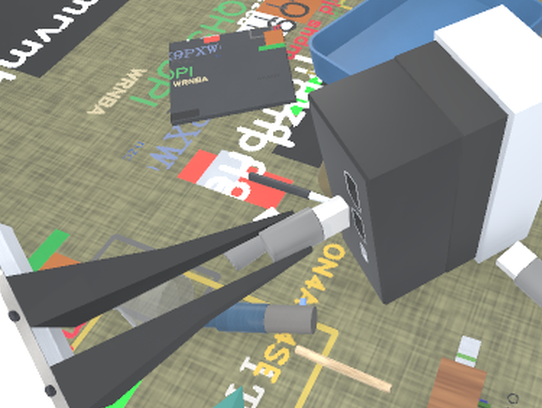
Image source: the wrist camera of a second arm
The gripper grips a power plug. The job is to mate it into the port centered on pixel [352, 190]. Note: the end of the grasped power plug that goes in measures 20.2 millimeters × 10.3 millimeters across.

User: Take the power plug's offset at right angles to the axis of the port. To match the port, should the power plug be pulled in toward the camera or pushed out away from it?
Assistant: Pulled in

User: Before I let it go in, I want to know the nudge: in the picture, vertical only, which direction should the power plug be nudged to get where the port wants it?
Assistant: Up

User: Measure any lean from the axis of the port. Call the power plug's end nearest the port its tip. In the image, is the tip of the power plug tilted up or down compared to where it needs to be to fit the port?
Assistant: up

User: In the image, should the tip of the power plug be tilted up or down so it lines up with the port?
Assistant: down

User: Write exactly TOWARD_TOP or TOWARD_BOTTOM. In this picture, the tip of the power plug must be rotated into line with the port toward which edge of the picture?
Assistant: TOWARD_BOTTOM

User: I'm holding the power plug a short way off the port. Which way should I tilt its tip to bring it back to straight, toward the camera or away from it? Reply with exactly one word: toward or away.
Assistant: toward

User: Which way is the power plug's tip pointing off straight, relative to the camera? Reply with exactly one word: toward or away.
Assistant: away
